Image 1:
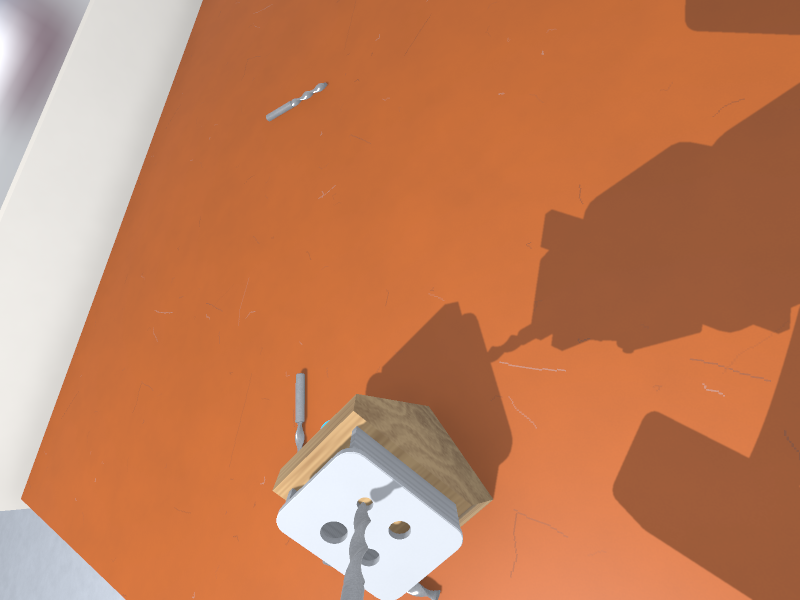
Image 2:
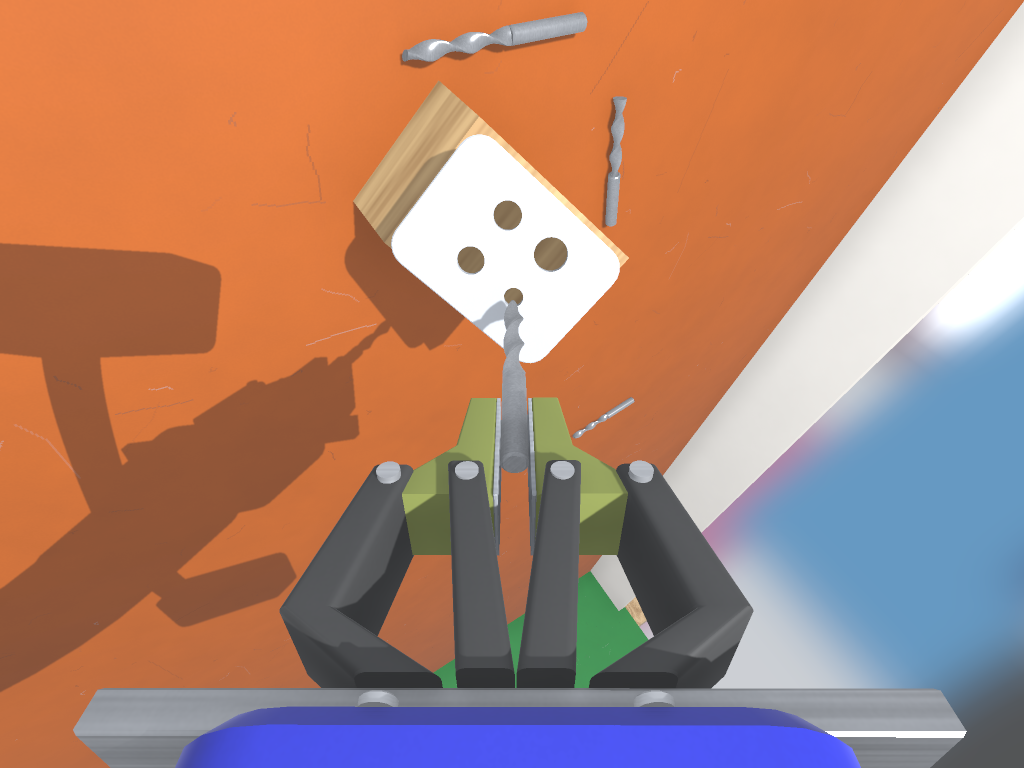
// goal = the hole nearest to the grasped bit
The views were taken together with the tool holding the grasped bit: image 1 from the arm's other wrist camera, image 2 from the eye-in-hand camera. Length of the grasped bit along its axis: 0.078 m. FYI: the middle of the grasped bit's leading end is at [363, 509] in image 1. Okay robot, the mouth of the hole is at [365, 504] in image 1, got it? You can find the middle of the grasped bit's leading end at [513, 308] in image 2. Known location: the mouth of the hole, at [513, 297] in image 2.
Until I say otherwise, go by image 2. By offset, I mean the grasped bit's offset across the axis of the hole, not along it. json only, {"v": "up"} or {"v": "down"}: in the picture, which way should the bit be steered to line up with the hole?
{"v": "up"}

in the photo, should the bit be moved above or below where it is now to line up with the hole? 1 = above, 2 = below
1

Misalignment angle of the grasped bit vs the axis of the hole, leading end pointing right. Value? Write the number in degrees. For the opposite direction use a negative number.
-1

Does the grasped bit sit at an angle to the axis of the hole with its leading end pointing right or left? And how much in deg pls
1° left

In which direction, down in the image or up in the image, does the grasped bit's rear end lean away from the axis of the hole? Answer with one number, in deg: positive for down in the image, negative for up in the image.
13

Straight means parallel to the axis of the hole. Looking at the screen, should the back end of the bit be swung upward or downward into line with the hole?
upward

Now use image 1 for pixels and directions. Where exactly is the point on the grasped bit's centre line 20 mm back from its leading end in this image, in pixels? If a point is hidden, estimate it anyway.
[359, 540]

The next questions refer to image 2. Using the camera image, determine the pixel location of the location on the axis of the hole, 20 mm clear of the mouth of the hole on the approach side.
[513, 310]

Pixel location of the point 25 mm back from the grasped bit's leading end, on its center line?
[513, 345]

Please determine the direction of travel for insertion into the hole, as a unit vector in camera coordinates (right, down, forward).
[0.01, -0.37, 0.93]

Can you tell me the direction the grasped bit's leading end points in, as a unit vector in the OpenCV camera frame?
[0.01, -0.57, 0.82]

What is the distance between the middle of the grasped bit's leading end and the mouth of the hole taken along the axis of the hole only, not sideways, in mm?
6

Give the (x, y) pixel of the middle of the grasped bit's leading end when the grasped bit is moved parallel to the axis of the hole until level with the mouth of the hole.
[513, 304]

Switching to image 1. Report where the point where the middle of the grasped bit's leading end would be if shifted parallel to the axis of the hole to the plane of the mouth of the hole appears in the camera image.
[364, 499]
